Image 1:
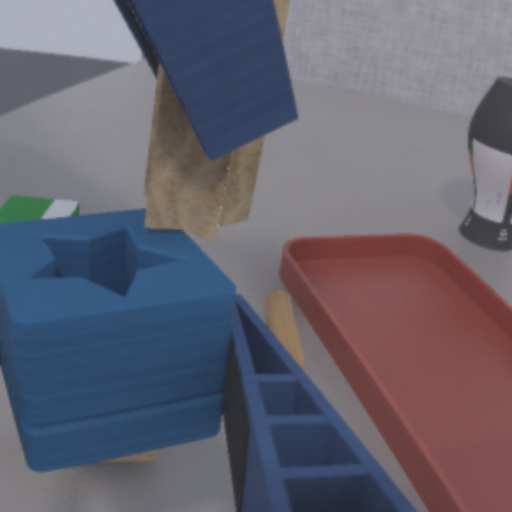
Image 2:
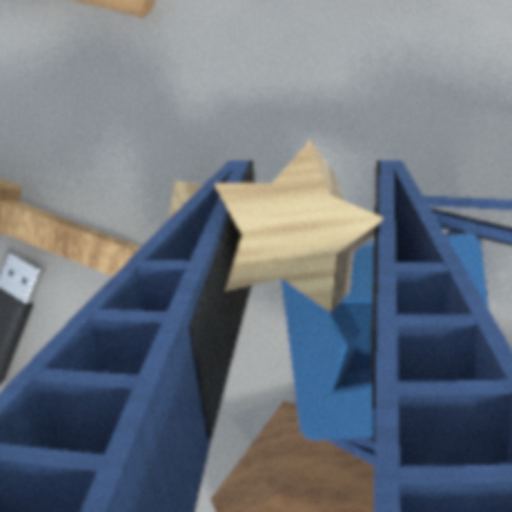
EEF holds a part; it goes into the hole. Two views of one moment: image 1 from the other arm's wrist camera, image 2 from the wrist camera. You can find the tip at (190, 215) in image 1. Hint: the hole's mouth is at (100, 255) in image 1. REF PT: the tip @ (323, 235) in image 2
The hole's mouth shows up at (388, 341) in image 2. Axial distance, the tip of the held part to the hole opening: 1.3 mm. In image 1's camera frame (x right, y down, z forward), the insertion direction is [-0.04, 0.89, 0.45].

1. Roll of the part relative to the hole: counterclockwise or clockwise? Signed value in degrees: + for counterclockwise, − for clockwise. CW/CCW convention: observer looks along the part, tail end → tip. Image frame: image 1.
0.5

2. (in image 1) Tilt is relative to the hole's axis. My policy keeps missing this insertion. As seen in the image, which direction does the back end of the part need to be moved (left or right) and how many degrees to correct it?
Left, 4.5 degrees

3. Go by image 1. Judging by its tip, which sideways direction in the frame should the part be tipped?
Right

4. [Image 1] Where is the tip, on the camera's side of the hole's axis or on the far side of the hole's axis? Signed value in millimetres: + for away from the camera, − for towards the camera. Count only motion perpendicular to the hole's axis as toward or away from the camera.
14.0

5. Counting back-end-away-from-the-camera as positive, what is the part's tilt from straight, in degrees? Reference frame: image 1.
-5.6 degrees

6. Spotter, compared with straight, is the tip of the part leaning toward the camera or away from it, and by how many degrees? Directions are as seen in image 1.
Away from the camera, 5.6°
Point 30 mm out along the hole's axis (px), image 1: (101, 54)
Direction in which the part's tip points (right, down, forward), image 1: [-0.12, 0.84, 0.53]
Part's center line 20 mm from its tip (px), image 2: (311, 233)
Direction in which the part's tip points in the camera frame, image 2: [0.01, 0.14, 0.99]
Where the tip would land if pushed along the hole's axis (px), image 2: (324, 235)
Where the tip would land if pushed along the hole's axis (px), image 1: (190, 222)
